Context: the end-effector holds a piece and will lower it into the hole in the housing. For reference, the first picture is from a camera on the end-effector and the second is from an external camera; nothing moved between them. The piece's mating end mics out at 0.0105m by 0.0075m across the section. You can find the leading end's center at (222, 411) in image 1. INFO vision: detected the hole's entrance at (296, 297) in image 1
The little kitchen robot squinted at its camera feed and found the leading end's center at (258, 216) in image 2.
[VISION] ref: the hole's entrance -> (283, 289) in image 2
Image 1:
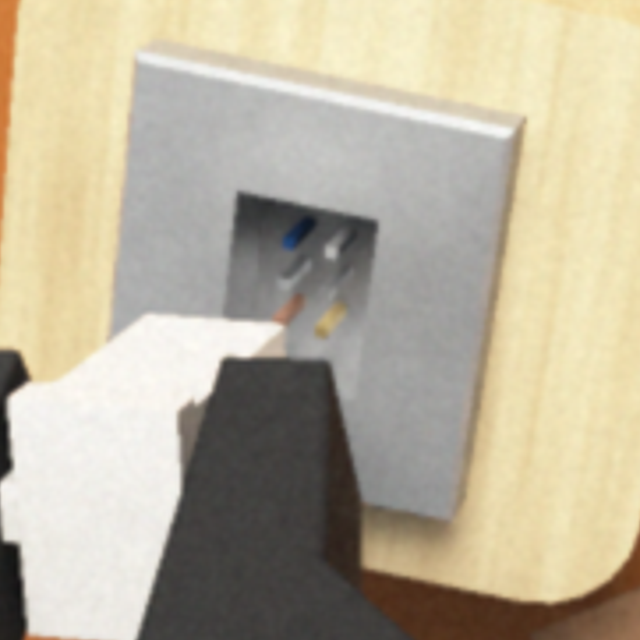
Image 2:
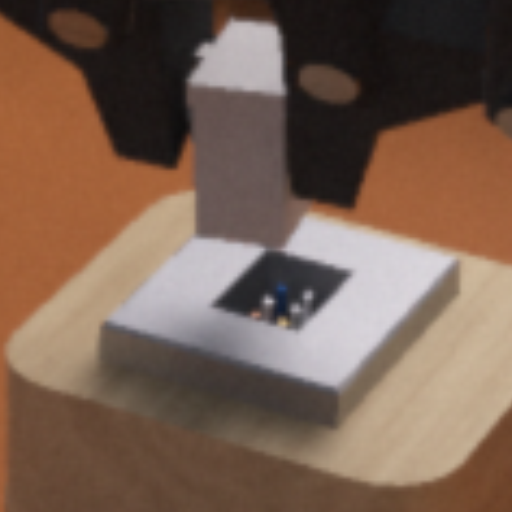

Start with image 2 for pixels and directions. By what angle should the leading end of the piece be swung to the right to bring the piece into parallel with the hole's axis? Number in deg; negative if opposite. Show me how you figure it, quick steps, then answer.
Leading end at (258, 216)
10 mm back along its center line: (258, 104)
If it were straight, that would be at (264, 105)
The difference has a component of 6.1 px to the left
At about 12.61 px/mm, that's 6.1 / 12.61 = 0.5 mm
Its tail end leans asin(0.5 / 10) = 3° that way, so its leading end points to the right
Answer: -3

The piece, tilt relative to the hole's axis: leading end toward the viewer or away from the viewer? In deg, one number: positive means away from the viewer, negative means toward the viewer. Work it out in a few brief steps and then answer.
If it were straight, the piece would be seen about 61° from end-on
It's seen about 62° from end-on
Its tail end leans 62 - 61 = 1° away from the viewer, so its leading end points toward the viewer
Answer: -1

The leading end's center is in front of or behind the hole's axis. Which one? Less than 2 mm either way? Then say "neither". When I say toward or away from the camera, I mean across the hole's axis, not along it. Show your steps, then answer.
Image 2: leading end at (258, 216), hole at (283, 289)
Image 1: leading end at (222, 411), hole at (296, 297)
Let g be the gap along the axis, d the offset away from image 2's camera, and s the offset to the right in image 2
s ≈ -2.3 mm
In image 2 it looks 5.8 mm out along the axis: 0.86 g + 0.51 d = 5.8
In image 1 it looks 1.2 mm across the axis (right is positive): -0.83 d + 0.55 s = 1.2
Solving: g = 8.5 mm, d = -3.0 mm
Answer: in front

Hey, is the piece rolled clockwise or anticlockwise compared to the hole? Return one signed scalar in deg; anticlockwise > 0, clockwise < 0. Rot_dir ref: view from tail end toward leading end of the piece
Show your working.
Across its leading end, its midline runs from (214, 210) to (303, 221)
Matched to the hole, that would run from (216, 206) to (300, 225)
So it's rolled about 9° anticlockwise
Answer: 9

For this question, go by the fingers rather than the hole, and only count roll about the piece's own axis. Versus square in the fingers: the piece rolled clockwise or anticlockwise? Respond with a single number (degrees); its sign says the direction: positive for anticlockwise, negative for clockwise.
0
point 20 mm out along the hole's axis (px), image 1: (164, 439)
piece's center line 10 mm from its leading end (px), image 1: (140, 488)
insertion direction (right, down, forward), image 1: [0.07, -0.29, 0.95]
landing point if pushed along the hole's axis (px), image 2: (254, 306)
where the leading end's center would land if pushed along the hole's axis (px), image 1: (273, 353)
